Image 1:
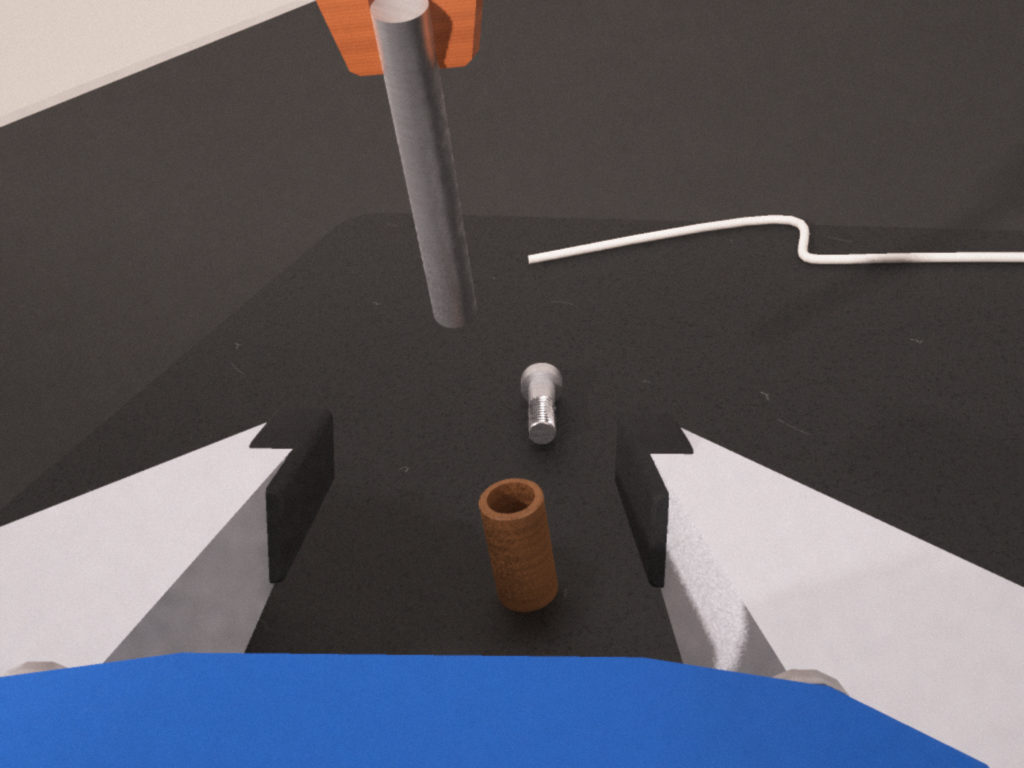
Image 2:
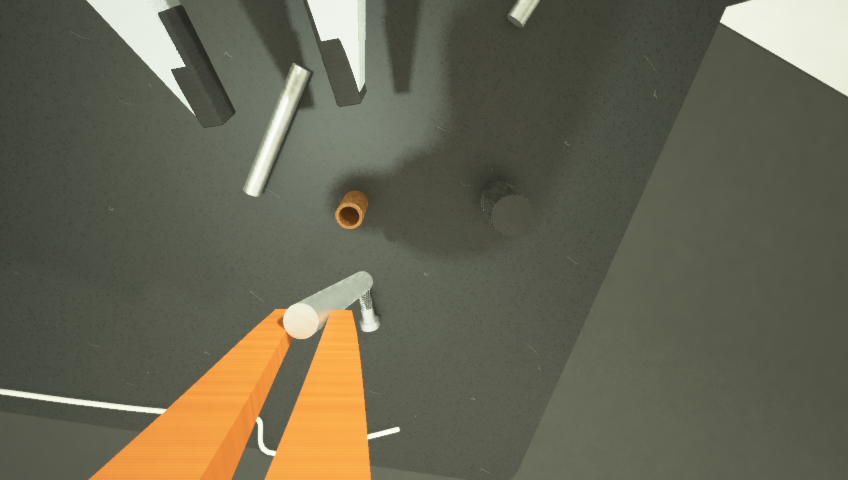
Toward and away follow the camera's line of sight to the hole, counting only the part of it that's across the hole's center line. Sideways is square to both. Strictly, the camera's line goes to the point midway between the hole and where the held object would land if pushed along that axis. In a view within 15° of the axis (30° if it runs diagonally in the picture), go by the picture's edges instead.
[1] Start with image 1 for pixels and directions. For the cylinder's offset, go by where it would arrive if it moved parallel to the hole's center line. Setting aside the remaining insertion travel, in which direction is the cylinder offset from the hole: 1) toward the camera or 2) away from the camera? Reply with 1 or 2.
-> 2
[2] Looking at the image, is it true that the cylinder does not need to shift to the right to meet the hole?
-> No
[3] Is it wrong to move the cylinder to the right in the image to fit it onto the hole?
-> No
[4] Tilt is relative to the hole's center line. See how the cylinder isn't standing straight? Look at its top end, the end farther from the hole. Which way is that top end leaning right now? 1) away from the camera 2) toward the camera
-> 2
